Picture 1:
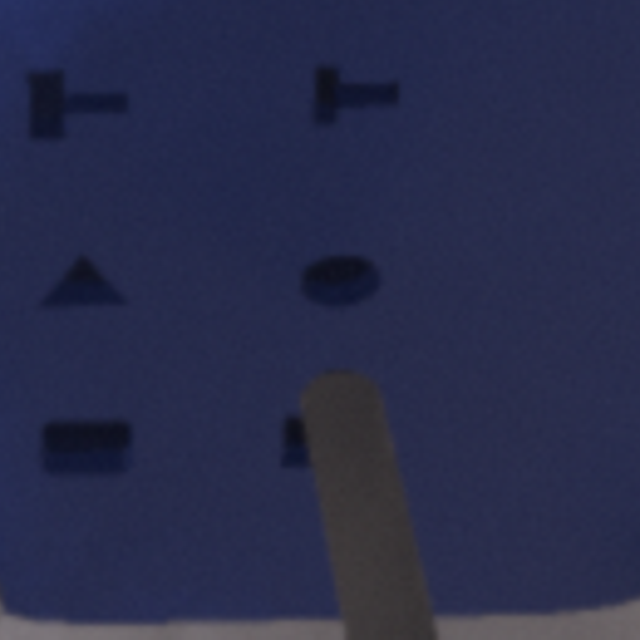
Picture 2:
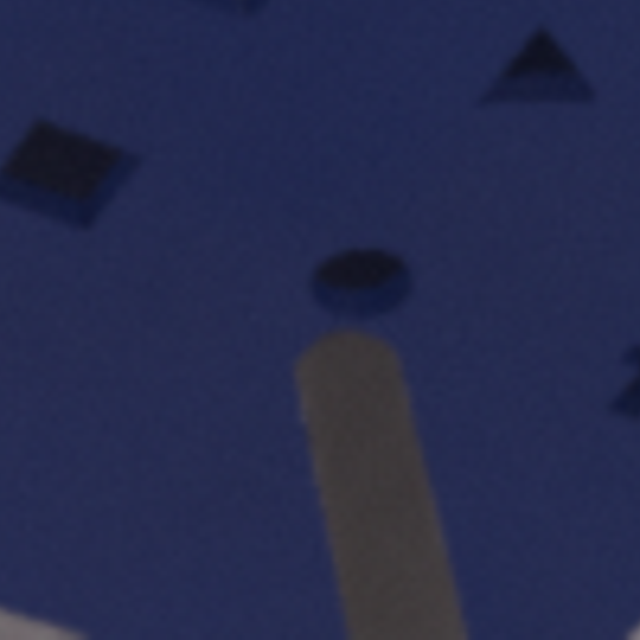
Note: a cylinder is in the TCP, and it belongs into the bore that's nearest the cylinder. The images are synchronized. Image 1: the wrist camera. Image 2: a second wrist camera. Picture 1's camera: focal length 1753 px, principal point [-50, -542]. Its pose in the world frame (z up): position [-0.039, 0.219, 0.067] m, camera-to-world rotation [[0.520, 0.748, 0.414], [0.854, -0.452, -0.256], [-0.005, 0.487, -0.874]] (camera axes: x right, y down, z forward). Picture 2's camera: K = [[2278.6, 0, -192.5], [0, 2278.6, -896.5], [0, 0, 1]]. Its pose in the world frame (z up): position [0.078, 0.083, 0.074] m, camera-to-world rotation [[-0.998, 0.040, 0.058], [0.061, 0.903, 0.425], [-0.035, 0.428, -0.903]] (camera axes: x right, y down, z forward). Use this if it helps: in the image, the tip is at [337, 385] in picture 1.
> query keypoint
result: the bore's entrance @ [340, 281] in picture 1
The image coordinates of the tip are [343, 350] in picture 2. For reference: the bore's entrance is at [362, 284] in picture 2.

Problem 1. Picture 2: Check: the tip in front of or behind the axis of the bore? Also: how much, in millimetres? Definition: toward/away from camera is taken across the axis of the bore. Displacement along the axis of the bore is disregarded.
In front, 2.4 mm

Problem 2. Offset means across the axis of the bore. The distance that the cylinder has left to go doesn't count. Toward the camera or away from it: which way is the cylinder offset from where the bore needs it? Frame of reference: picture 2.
Toward

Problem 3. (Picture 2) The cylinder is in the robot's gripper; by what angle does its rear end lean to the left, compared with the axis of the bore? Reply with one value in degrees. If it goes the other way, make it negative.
-2

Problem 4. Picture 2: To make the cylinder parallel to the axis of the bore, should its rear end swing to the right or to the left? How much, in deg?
Left, 2°

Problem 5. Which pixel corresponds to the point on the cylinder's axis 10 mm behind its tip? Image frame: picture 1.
[372, 547]

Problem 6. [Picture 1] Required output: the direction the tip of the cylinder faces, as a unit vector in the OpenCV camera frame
[0.00, -0.45, 0.89]

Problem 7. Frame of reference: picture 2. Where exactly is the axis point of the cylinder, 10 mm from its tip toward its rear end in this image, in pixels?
[390, 561]

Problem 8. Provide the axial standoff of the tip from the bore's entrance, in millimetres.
5.2 mm

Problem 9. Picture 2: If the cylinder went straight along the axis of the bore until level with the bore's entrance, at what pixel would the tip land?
[325, 255]

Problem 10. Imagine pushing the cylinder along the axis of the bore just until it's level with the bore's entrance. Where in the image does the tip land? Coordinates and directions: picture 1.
[322, 308]

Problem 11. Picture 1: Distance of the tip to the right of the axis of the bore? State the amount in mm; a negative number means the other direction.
-1.4
